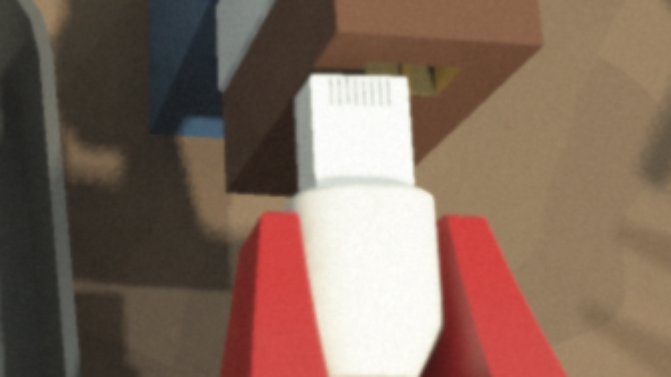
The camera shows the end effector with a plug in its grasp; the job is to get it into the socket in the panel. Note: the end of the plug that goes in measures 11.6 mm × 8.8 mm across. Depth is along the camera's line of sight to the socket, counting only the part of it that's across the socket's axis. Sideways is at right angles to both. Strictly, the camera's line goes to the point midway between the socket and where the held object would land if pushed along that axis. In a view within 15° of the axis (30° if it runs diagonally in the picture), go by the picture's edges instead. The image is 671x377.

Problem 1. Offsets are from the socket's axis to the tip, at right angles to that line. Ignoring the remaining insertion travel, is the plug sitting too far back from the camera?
No.
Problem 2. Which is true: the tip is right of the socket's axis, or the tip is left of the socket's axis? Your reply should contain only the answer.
Left
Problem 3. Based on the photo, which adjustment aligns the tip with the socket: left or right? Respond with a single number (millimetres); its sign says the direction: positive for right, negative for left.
6
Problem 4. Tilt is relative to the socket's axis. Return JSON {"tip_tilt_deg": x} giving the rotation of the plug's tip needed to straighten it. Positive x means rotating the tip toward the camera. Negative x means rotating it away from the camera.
{"tip_tilt_deg": -5.8}
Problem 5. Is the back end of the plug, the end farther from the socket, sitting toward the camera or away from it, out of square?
Away from it
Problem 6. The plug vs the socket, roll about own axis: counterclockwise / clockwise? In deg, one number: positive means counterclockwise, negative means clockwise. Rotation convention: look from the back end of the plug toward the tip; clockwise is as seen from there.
2.5
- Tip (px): [349, 86]
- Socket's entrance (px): [403, 79]
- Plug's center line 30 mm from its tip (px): [362, 321]
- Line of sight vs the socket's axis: 61.4 deg
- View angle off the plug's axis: 67.3 deg
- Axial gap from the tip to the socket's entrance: 2 mm
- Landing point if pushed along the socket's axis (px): [348, 69]
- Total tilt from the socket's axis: 5.9 deg
